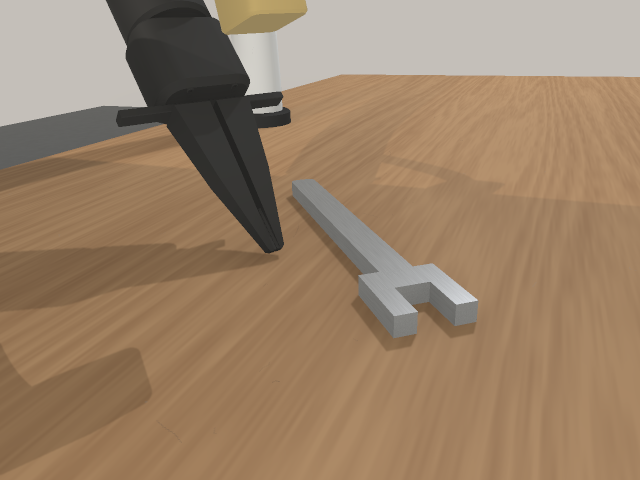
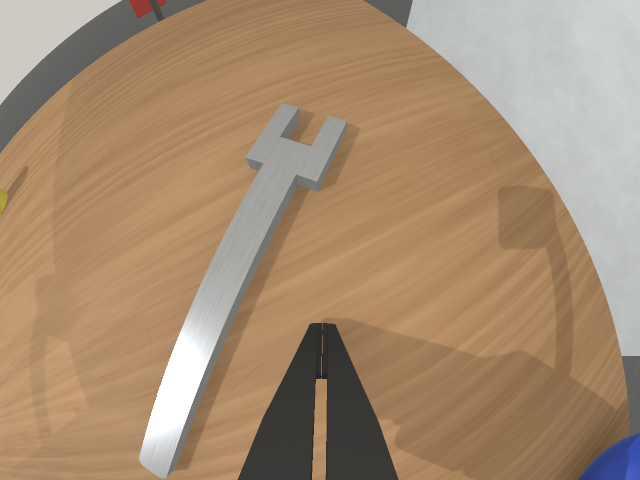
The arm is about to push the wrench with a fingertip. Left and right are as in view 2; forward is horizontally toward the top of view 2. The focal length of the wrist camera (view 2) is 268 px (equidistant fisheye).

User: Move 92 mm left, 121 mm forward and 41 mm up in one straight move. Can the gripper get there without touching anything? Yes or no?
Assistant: Yes

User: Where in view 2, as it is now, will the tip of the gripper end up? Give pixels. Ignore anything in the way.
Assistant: (166, 99)

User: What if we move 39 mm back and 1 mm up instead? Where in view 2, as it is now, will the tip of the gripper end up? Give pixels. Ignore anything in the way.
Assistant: (322, 399)
